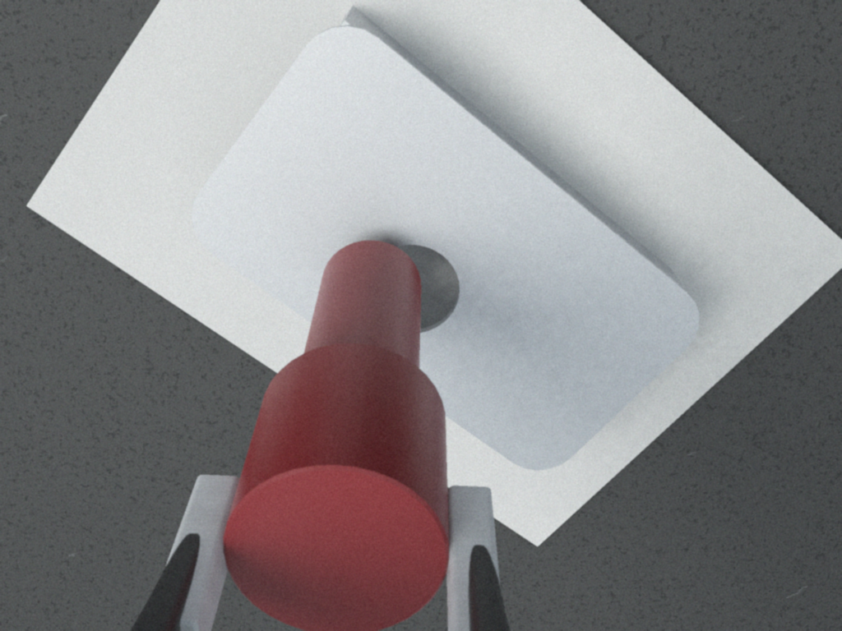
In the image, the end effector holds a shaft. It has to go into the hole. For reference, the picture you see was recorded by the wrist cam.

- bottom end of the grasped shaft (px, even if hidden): (371, 283)
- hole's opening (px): (410, 290)
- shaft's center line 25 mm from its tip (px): (365, 334)
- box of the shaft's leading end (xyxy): [327, 243, 415, 321]
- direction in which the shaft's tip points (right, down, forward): [0.01, -0.48, 0.88]
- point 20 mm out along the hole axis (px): (410, 325)
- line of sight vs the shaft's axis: 27°
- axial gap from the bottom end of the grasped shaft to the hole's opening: 7.5 mm
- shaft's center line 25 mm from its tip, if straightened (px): (367, 329)
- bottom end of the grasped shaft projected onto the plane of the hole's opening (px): (373, 271)

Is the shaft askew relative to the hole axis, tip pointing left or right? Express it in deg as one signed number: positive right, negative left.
+1

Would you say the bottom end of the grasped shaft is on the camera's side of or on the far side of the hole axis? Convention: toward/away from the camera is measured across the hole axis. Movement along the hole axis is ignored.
camera's side

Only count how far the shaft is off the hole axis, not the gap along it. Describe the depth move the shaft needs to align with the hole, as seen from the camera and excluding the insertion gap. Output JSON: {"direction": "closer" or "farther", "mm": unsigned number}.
{"direction": "farther", "mm": 4.6}

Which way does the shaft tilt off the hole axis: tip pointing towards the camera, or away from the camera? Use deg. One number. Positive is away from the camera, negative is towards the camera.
-3
